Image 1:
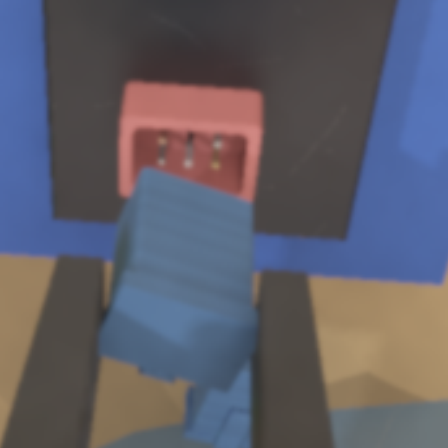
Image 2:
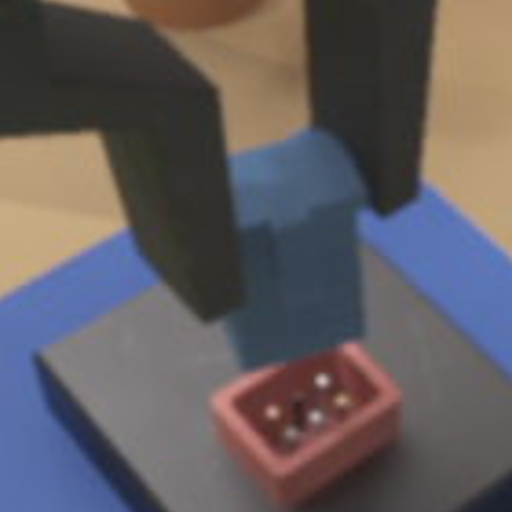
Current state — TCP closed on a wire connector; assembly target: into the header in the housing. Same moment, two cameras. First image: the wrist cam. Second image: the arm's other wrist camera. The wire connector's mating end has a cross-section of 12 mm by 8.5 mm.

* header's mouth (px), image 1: (188, 162)
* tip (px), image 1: (184, 213)
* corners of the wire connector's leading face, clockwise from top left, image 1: (143, 163), (255, 201), (223, 260), (115, 225)
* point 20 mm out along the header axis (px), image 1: (178, 299)
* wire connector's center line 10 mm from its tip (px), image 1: (181, 279)
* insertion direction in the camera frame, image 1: [0.04, -0.71, 0.70]
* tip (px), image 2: (292, 326)
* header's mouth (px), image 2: (306, 397)
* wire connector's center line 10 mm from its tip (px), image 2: (282, 249)
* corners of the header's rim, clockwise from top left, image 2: (226, 400), (329, 336), (386, 393), (281, 462)
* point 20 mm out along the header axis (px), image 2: (297, 263)
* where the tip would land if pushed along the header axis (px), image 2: (297, 387)
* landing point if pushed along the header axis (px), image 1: (189, 152)
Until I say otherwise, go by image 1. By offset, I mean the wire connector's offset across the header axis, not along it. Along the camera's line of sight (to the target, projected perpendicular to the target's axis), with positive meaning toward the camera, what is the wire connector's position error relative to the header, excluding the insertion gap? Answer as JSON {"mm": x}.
{"mm": 1.5}
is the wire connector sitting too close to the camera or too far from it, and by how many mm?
too close to the camera, 1.5 mm
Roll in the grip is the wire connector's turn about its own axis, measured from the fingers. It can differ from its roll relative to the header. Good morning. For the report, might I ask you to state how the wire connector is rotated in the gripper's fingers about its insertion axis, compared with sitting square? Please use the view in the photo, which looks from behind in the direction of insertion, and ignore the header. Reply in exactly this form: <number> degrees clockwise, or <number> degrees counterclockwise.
18 degrees clockwise
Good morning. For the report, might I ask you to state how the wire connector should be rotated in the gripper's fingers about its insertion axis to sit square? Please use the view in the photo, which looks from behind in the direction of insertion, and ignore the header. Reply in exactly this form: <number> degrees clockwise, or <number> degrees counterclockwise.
18 degrees counterclockwise
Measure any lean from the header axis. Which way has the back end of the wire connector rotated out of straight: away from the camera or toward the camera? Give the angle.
Toward the camera, 5°
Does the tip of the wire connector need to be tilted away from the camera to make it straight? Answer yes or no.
no
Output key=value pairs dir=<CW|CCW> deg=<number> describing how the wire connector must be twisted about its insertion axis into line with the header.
dir=CCW deg=18
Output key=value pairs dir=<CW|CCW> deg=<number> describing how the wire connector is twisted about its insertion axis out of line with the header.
dir=CW deg=18
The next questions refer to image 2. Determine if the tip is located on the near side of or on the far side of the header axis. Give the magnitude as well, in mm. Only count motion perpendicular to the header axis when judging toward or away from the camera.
1.2 mm to the far side
